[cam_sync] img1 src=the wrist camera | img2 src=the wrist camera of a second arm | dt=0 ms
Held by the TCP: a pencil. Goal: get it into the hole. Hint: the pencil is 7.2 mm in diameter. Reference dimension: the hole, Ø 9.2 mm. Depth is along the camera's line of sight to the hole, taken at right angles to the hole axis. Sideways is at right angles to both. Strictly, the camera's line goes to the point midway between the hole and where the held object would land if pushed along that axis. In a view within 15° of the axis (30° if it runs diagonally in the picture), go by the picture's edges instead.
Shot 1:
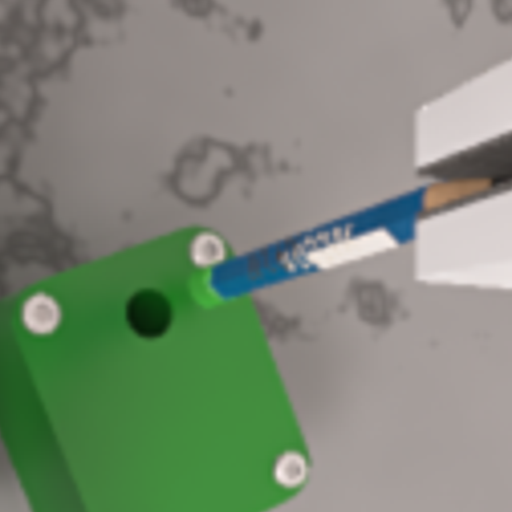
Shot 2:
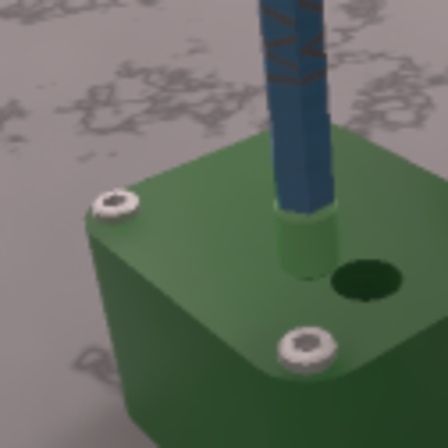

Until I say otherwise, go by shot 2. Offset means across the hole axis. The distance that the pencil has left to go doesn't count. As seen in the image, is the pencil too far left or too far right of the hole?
Too far left

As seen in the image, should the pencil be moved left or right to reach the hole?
Right

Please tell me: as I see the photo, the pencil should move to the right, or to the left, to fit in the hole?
To the right

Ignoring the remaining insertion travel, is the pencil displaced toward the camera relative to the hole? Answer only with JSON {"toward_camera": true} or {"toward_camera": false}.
{"toward_camera": true}
